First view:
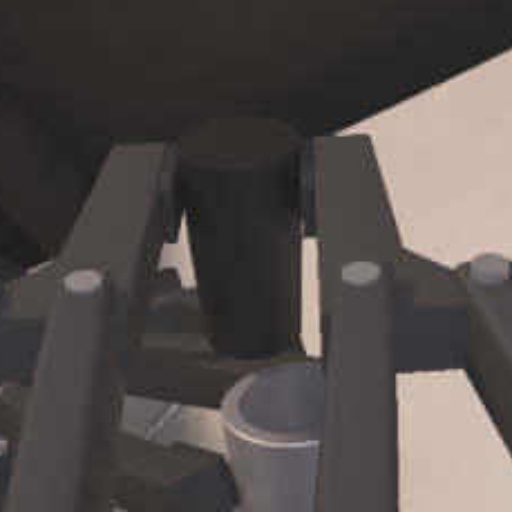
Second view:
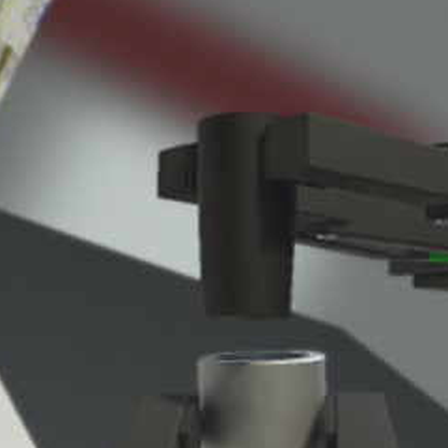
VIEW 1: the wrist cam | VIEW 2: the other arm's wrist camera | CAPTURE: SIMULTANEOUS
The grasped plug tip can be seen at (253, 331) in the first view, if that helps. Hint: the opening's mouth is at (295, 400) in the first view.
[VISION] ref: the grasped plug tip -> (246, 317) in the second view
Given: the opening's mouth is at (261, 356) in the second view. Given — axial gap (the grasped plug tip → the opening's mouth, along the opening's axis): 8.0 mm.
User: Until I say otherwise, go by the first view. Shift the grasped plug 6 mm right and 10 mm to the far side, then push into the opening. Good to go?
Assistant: No. That move goes the wrong way. Swing the grasped plug's rear end 5 degrees to the far side, pivoting on its tip. Shift the grasped plug 6 mm right and 10 mm to the near side. Then guide it straight in.
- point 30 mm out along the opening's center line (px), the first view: (277, 235)
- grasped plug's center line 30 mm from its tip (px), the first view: (240, 172)
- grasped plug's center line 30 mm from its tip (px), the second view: (248, 152)
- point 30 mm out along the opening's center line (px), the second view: (257, 199)
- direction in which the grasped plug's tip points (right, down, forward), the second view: [0.00, 0.99, -0.11]
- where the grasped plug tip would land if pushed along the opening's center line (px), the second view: (247, 362)
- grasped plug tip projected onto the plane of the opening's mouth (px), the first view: (258, 371)

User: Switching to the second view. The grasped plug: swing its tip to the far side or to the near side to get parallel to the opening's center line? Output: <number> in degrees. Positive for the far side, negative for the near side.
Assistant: +5

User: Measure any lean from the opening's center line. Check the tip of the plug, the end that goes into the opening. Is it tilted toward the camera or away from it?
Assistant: Toward the camera

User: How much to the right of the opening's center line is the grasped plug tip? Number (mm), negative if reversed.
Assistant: -3

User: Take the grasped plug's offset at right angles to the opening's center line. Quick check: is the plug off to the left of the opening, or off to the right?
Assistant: It's off to the left.
